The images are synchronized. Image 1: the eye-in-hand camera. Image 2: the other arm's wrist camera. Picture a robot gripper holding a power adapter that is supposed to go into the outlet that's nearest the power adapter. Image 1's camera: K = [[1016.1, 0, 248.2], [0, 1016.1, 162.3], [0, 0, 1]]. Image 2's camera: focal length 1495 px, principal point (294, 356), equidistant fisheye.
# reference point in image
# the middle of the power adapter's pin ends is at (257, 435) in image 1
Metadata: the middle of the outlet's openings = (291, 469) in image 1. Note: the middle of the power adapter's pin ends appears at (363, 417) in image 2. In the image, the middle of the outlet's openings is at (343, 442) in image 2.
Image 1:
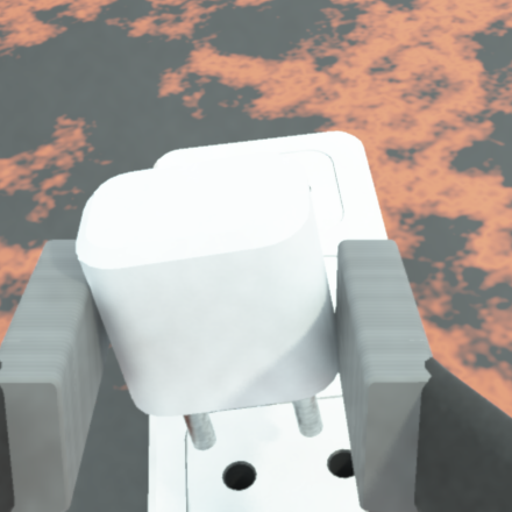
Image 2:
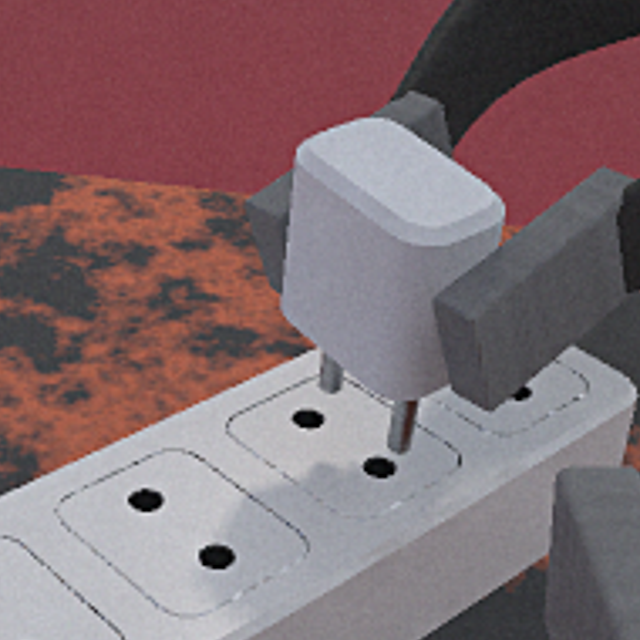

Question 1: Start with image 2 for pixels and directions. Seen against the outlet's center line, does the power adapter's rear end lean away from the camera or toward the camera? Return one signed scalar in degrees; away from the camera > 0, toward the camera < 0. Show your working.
If it were straight, the power adapter would be seen about 54° from end-on
It's seen about 48° from end-on
Its rear end leans 54 - 48 = 6° toward the camera, so its lower end points away from the camera
=> -6
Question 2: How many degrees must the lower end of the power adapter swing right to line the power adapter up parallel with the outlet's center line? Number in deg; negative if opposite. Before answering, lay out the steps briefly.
Lower end at (363, 417)
50 mm back along its center line: (398, 185)
If it were straight, that would be at (390, 167)
The difference has a component of 9.6 px right
At about 6.22 px/mm, that's 9.6 / 6.22 = 1.5 mm
Its rear end leans asin(1.5 / 50) = 2° that way, so its lower end points left
=> +2
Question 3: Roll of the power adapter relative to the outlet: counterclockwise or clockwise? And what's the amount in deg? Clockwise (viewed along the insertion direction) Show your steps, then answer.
Across its lower end, its midline runs from (323, 381) to (406, 454)
Matched to the outlet, that would run from (319, 383) to (409, 452)
So it's rolled about 4° clockwise
=> Clockwise, 4 deg
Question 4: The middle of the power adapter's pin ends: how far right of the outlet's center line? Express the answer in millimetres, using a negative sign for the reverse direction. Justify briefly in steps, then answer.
Lower end at (363, 417), outlet at (343, 442)
Gap along the axis ≈ 9.4 mm
Pushed straight in, it lands at (359, 458)
Its miss has a component of 17.4 px right
Scale that way ≈ 5.41 px/mm
Offset = 17.4 / 5.41 = 3.2 mm
=> +3.2
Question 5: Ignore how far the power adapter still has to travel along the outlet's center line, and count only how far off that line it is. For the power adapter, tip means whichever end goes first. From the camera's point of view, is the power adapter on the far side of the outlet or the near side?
The near side
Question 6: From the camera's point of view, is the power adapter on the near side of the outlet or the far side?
The near side.
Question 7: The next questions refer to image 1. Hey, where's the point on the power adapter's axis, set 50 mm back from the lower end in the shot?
(194, 214)
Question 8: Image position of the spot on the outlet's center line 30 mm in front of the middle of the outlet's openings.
(278, 358)
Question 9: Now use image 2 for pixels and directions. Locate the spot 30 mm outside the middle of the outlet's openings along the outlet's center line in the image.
(357, 305)
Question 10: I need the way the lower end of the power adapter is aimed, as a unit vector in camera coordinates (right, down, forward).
[-0.08, 0.76, 0.64]
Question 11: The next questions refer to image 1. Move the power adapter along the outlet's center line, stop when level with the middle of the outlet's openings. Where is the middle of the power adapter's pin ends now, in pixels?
(262, 468)
